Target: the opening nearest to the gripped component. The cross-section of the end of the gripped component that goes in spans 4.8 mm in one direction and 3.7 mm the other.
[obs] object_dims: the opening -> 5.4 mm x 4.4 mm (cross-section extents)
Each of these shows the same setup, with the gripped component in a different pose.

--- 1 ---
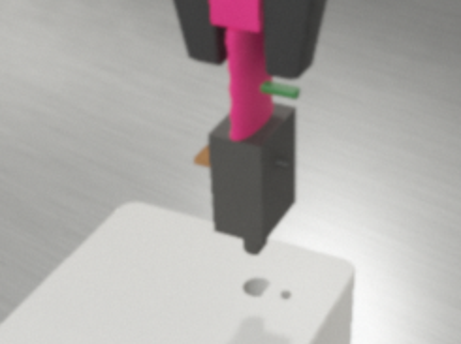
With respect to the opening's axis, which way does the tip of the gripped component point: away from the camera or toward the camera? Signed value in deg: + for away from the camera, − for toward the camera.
0
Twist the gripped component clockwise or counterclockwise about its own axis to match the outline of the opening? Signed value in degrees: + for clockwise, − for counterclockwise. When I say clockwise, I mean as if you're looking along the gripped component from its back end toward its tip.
0
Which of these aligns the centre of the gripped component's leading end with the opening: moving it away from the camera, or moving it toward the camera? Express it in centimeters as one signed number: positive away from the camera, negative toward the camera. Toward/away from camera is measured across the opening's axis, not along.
0.00

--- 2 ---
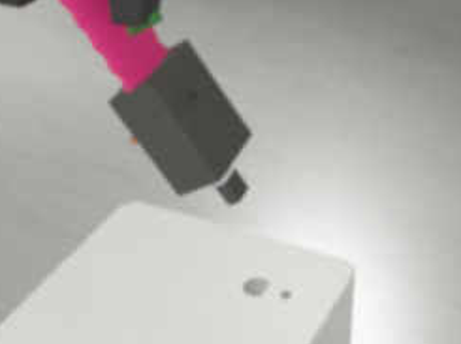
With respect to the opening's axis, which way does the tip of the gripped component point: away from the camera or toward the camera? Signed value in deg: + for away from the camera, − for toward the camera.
-11
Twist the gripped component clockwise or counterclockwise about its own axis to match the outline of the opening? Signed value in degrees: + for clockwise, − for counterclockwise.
3
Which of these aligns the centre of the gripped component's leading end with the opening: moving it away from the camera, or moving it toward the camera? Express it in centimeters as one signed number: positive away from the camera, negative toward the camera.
0.28

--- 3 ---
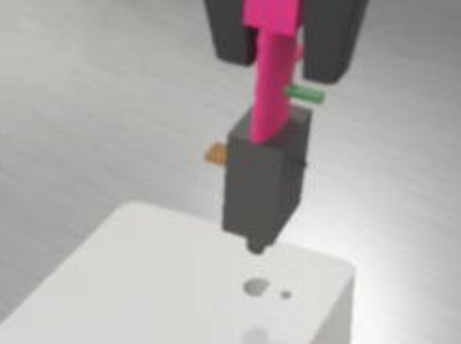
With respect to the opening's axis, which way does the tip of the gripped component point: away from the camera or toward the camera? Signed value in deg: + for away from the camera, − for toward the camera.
2
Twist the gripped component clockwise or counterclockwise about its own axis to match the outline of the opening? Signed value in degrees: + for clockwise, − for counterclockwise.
3
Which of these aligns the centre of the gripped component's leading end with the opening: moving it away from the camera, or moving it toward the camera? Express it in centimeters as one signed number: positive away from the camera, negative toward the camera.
0.14

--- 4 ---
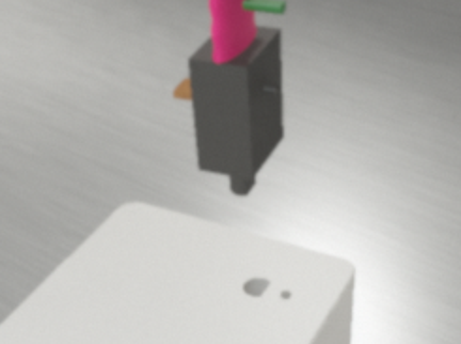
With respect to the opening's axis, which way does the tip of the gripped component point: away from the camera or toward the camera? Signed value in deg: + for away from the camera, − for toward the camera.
-1
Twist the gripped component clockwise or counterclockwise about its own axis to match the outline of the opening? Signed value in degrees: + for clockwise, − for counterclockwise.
4
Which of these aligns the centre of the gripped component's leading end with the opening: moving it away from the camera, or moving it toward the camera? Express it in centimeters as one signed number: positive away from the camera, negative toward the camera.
0.28

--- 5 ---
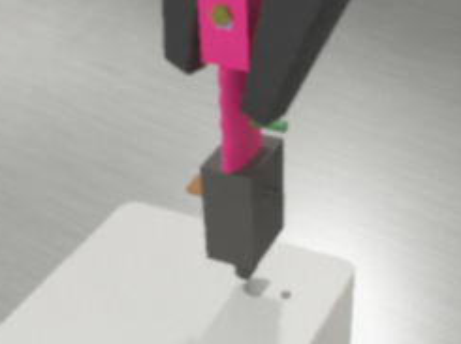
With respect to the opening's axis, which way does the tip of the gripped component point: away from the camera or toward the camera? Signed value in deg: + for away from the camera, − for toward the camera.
0
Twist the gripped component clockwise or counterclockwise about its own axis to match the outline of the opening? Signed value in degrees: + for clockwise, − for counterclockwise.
1
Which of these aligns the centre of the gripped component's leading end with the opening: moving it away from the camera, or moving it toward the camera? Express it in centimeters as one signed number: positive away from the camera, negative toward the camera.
-0.17

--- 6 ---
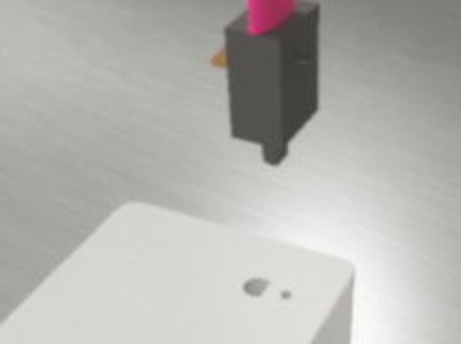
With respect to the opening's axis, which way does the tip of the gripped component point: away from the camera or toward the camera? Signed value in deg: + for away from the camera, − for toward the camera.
1
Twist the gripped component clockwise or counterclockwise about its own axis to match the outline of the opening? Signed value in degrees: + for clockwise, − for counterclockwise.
-2
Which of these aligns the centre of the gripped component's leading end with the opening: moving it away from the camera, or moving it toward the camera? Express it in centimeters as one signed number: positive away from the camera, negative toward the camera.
-0.30

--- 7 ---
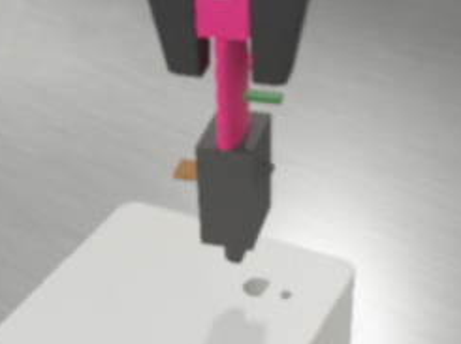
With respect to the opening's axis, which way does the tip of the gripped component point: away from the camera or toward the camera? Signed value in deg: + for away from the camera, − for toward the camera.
-1
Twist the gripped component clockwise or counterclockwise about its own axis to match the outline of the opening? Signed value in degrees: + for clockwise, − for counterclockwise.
12
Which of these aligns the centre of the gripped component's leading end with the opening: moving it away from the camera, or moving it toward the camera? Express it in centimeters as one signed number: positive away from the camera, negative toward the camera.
-0.03
